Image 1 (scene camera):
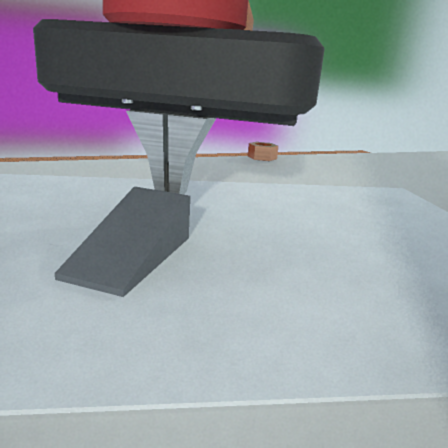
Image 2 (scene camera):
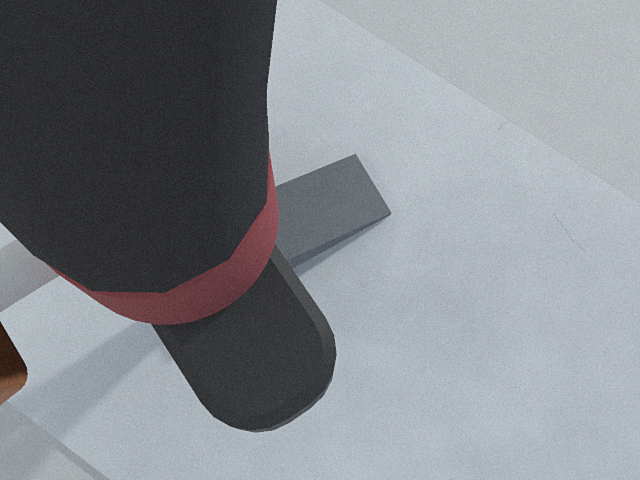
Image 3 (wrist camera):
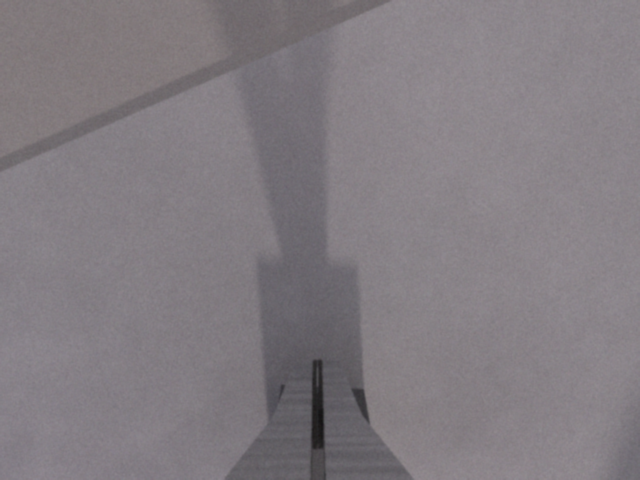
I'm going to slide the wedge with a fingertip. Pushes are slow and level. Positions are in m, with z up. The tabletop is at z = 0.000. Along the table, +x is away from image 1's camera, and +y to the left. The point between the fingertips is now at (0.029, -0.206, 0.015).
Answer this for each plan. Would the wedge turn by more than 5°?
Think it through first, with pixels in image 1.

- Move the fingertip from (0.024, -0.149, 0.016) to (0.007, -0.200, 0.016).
Center of mass: (139, 234)
Path: (61, 188) to (153, 205)
Looking along the push, its line passes 0.018 m left of the center of mass.
Pushing on the left turns it clockwise.
Answer: Yes
